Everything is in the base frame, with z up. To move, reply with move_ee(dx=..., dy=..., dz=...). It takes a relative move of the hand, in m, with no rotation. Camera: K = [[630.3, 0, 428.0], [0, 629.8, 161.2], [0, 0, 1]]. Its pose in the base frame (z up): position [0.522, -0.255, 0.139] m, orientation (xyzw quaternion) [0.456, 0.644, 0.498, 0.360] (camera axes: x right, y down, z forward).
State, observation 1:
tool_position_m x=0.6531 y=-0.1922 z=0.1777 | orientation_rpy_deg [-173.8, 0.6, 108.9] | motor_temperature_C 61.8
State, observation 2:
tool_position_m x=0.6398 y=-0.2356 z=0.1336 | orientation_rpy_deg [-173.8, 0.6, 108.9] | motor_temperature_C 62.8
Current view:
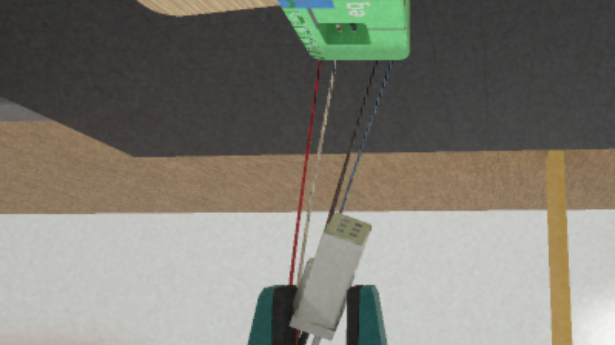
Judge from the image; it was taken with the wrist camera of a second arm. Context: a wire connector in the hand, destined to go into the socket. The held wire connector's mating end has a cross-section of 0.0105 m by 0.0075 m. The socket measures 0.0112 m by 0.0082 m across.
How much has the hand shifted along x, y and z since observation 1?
x=-0.0133 y=-0.0434 z=-0.0441
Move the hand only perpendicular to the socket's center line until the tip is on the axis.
move_ee(dx=-0.0093, dy=-0.0032, dz=0.0011)
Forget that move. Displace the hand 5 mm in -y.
move_ee(dx=0.0000, dy=-0.0050, dz=0.0000)
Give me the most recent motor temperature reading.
62.8 C
